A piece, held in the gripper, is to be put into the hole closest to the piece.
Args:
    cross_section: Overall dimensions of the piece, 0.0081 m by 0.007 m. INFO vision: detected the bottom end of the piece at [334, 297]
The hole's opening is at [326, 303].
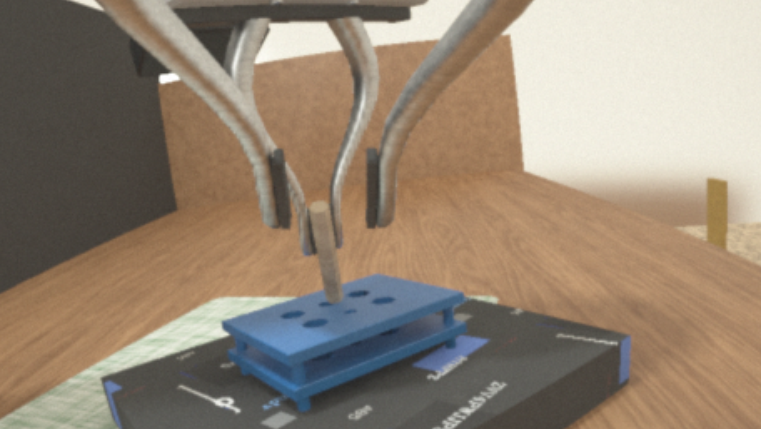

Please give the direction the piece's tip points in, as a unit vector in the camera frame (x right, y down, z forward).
[0.09, 0.65, 0.76]
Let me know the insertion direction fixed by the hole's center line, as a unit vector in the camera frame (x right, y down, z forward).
[0.12, 0.94, 0.31]
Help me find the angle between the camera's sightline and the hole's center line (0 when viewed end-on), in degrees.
74 degrees
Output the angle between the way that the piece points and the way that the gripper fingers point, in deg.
28 degrees
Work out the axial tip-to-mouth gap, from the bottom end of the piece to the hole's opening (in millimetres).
2 mm
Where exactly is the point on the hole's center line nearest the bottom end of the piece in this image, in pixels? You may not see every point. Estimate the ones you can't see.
[325, 299]
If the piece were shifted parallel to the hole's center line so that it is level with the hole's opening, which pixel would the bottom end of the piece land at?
[335, 301]
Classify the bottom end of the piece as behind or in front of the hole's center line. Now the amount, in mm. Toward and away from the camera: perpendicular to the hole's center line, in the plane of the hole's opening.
Unclear from this view: probably between 6 mm in front and 6 mm behind. I'd look again from closer, or from another side.
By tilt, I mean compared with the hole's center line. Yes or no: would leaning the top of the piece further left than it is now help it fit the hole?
no
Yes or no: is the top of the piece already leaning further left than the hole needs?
yes
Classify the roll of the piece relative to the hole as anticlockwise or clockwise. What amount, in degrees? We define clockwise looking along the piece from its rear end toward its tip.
Unclear from this view: probably between 37 degrees clockwise and 7 degrees anticlockwise. I'd look again from closer, or from another side.
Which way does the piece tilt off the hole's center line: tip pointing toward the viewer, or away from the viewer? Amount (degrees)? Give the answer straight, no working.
Away, 31 degrees
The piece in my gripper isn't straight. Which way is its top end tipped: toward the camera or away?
Toward the camera.
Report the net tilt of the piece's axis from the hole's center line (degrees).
31 degrees
